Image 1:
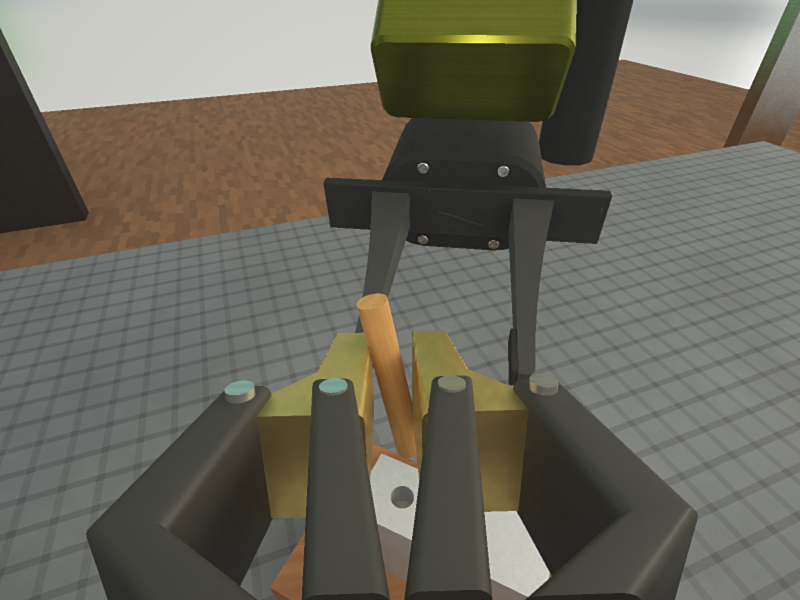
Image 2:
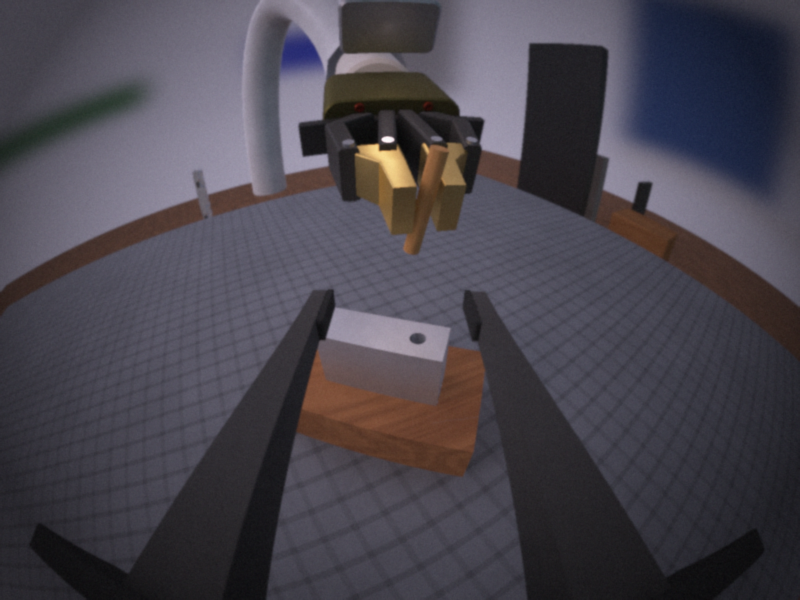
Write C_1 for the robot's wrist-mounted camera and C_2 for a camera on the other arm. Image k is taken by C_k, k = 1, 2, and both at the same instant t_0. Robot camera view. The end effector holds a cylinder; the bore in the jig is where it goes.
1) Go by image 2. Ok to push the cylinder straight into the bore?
Not yet. Tilt the cylinder's back end 13° left and 7° to the far side, pivoting on its tip. Move the cylinder 4 mm right and 8 mm to the near side. Then guide it straight in.
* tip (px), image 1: (409, 447)
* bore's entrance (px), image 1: (402, 497)
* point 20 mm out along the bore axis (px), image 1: (402, 461)
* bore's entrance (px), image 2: (417, 338)
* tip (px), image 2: (411, 249)
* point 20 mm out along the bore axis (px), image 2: (419, 302)
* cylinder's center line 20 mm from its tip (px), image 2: (424, 205)
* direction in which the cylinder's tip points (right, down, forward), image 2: [-0.20, 0.70, 0.68]
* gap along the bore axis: 39 mm
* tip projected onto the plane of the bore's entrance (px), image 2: (410, 326)
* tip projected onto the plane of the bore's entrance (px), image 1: (408, 524)
